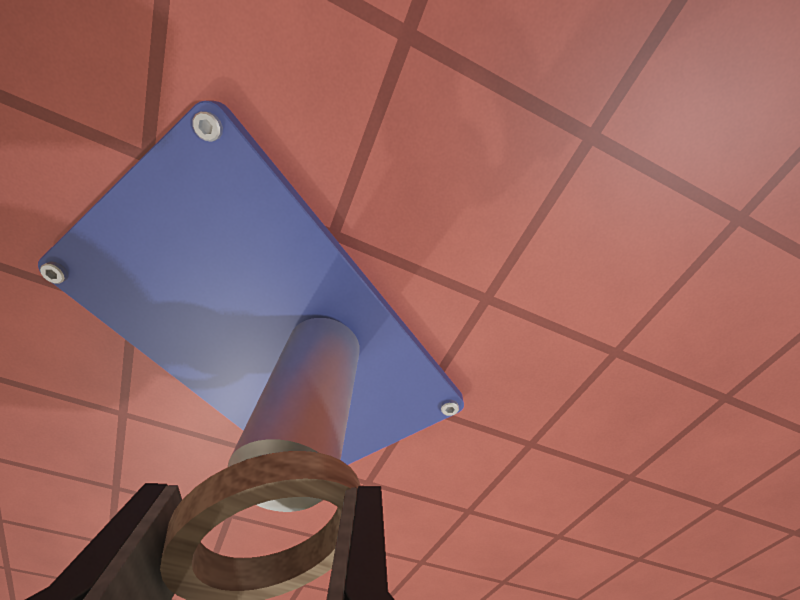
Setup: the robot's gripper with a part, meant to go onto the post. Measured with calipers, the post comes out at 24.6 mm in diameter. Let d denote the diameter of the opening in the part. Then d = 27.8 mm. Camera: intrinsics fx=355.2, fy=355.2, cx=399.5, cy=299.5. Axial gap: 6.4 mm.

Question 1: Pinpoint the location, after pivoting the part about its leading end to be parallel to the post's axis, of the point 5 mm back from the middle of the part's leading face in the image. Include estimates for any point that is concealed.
[264, 540]
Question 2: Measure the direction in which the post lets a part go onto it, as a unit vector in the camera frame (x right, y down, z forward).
[0.01, -0.48, 0.88]
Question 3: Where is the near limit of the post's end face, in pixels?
[289, 455]
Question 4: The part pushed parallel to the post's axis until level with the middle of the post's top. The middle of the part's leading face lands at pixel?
[282, 485]
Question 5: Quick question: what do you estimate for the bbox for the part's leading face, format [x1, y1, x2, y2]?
[168, 450, 360, 571]
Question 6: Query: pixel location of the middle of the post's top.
[280, 484]
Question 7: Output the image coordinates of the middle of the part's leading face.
[273, 514]
